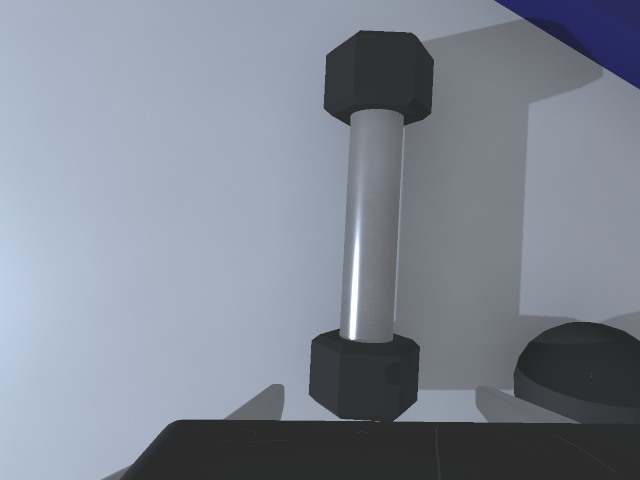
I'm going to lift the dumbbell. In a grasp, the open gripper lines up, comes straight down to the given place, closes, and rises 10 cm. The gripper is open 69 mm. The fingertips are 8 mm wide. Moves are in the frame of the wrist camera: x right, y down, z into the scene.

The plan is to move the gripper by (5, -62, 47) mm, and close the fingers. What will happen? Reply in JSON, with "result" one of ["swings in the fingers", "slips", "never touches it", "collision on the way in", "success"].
{"result": "success"}

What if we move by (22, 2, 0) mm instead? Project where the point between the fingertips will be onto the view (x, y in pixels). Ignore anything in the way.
(441, 400)

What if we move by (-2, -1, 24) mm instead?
(367, 373)

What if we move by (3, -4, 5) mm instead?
(385, 379)

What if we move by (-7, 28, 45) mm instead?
(351, 421)

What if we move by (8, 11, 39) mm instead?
(385, 390)

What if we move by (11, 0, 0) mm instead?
(410, 395)

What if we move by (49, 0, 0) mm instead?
(516, 395)

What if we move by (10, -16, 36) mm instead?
(391, 330)
